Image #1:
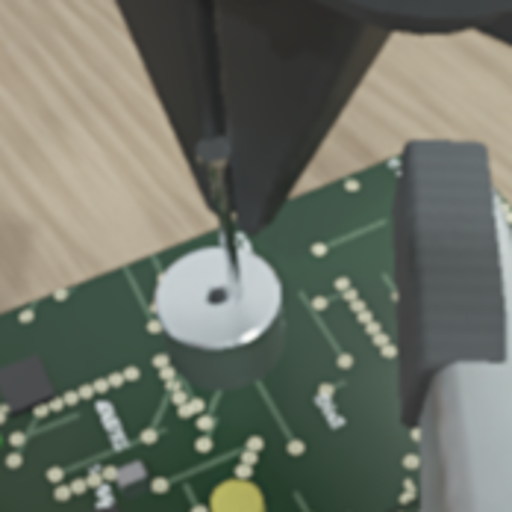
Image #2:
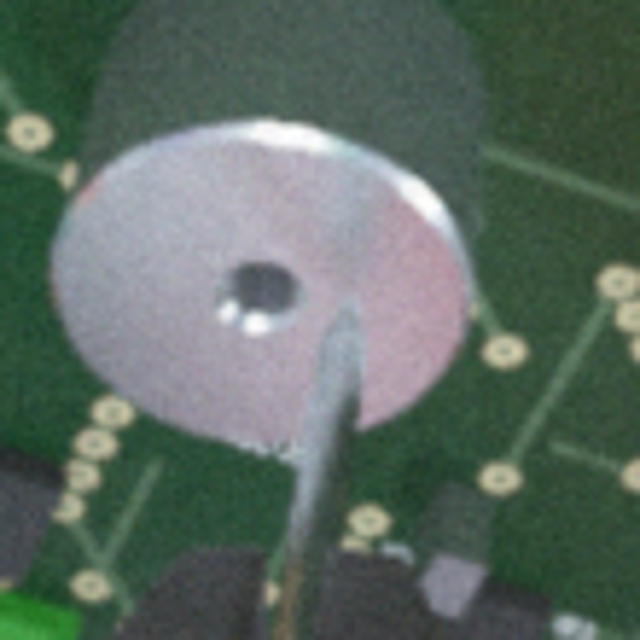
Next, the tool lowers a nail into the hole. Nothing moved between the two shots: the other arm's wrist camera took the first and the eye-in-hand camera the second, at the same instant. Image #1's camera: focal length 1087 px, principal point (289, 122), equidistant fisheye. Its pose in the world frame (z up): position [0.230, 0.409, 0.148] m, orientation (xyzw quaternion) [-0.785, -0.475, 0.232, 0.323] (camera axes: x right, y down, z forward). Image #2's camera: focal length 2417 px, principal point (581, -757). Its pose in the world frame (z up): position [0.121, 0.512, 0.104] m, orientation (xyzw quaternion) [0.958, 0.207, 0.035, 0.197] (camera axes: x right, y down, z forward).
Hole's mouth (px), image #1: (216, 294)
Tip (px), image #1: (239, 304)
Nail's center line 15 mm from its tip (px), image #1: (227, 231)
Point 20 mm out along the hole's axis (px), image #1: (199, 195)
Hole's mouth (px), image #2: (261, 296)
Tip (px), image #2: (351, 292)
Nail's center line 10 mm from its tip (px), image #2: (320, 504)
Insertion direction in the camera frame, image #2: [0.01, -0.39, 0.92]
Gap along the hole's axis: 0 mm
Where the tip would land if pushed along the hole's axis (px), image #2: (351, 289)
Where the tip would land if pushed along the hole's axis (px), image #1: (239, 305)
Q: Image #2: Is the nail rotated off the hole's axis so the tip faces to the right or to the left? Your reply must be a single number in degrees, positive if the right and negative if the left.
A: 0.8
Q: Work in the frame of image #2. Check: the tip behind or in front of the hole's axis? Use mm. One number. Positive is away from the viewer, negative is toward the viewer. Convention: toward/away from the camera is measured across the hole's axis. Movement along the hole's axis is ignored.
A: -1
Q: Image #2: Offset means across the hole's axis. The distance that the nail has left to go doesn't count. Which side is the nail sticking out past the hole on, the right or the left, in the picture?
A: right
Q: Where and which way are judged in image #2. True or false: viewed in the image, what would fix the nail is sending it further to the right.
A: False
